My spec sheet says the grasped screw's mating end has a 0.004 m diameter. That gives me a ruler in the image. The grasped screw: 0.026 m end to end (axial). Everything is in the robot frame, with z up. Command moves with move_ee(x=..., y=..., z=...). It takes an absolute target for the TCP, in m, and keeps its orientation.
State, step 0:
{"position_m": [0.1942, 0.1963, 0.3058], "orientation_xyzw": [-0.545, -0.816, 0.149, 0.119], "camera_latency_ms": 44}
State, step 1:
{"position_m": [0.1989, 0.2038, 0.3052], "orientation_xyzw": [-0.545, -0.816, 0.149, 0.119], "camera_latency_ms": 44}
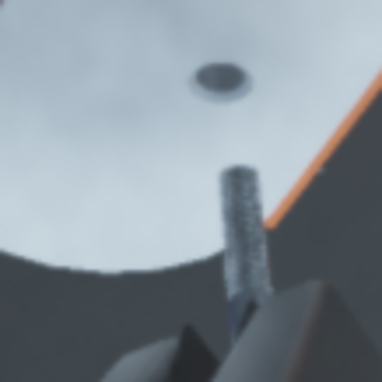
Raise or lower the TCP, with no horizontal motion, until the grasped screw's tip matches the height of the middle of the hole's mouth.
move_ee(x=0.1989, y=0.2038, z=0.2962)

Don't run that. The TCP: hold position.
move_ee(x=0.1989, y=0.2038, z=0.3052)

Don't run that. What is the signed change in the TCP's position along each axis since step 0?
[0.0047, 0.0075, -0.0006]
